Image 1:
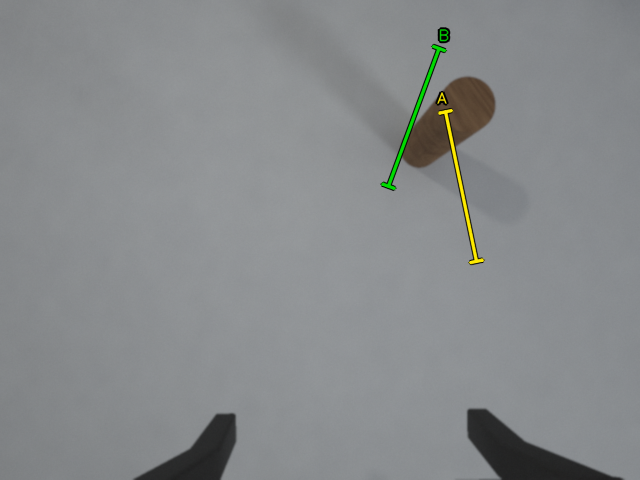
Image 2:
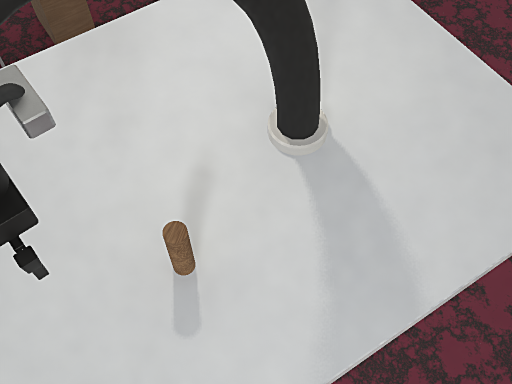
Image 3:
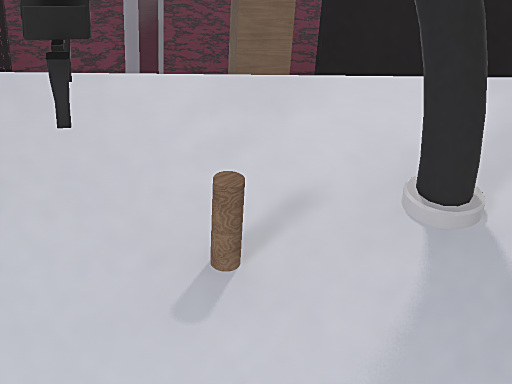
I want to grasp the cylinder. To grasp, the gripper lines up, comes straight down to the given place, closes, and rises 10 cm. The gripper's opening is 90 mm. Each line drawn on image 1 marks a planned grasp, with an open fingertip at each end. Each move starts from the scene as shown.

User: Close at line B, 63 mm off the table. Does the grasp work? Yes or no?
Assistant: No

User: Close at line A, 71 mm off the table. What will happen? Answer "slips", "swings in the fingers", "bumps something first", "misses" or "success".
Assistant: bumps something first
